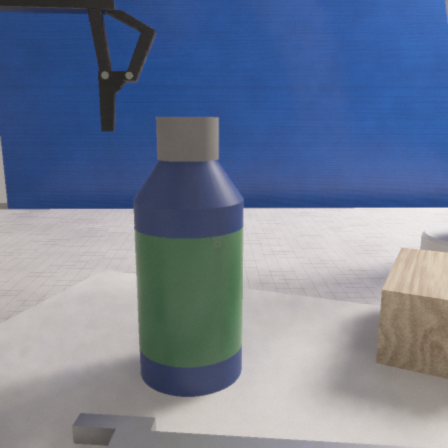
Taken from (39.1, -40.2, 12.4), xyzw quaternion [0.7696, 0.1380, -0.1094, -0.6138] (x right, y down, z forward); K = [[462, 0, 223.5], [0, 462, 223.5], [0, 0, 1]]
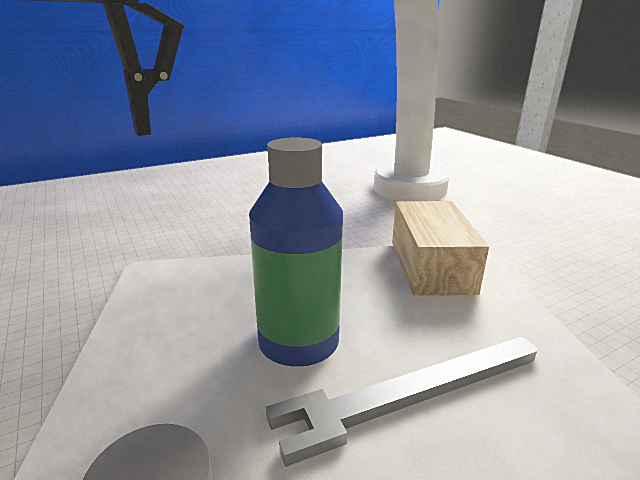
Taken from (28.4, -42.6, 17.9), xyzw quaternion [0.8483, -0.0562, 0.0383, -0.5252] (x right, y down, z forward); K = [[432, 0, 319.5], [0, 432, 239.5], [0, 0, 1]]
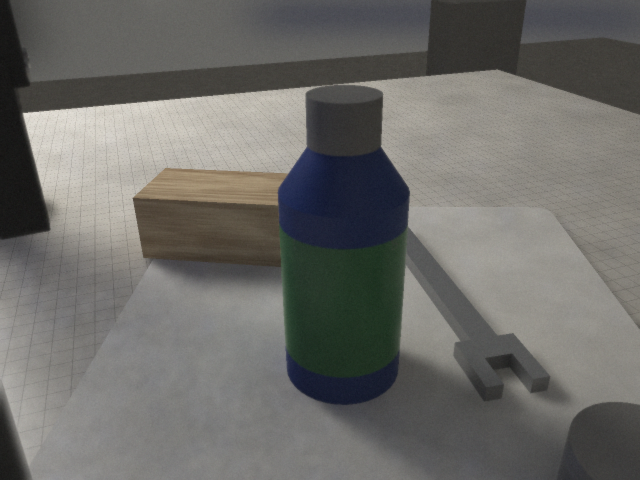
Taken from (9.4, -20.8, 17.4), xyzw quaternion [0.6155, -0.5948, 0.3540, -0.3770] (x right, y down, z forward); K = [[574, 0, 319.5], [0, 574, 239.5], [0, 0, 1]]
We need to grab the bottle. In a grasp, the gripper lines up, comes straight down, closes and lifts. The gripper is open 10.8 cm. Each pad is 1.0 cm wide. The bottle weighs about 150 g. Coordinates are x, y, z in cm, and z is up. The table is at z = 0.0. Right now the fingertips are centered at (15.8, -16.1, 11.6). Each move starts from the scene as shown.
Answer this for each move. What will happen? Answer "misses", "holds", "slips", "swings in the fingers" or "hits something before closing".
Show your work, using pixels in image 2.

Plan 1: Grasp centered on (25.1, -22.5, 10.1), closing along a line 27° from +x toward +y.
Open fingertips: (70, 232) and (290, 184)
Their height above the table: 10.1 cm
Way in: a finger hits the bottle at (295, 143).
Answer: hits something before closing

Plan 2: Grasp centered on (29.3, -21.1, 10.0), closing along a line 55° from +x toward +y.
Open fingertips: (214, 230) and (327, 165)
Their height above the table: 10.0 cm
Way in: clear.
The fingers overlap it by 2.4 cm from their tips.
Width at the pads: 3.1 cm
Once gripped, the pads press on it about 20° from head-on.
Weight: about 150 g
Center of mass: (297, 266), 0.4 cm horizontally from the middle of where it's gripped
The pads can hold that.
Answer: holds
